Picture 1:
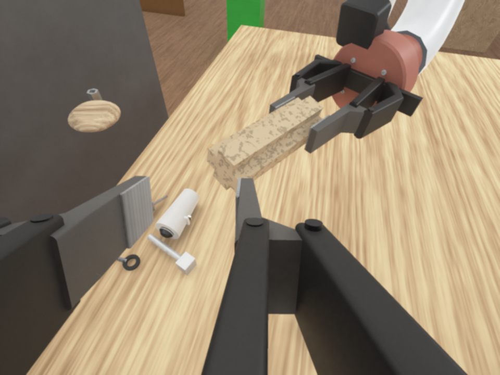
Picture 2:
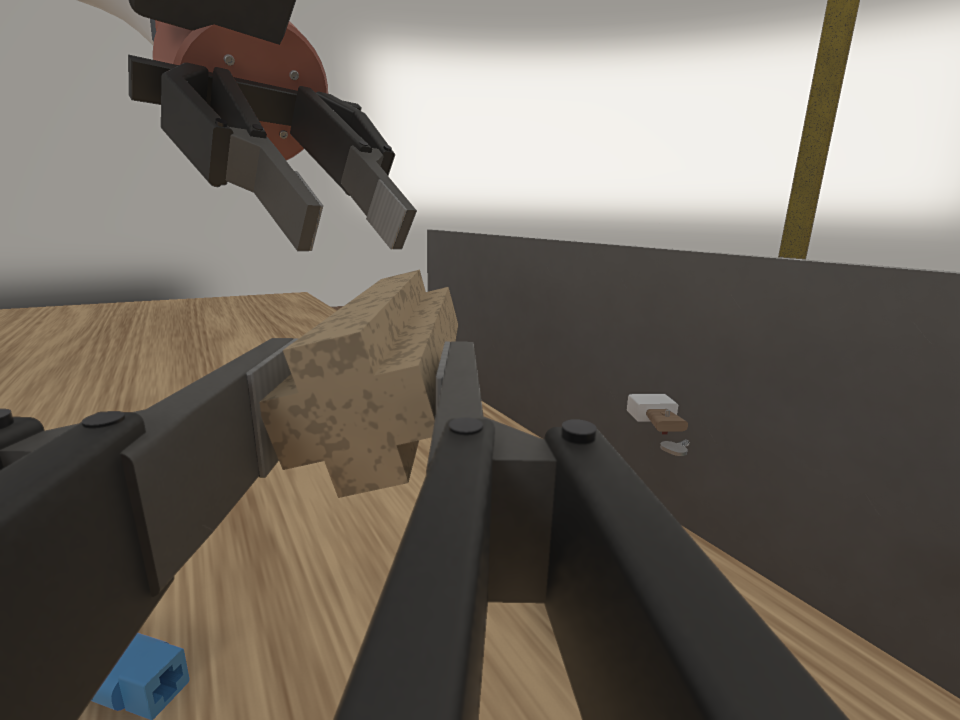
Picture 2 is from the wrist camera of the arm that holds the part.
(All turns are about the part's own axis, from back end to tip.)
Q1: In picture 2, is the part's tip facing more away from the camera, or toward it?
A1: away
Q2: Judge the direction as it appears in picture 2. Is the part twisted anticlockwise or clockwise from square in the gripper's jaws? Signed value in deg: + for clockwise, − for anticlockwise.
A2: -15
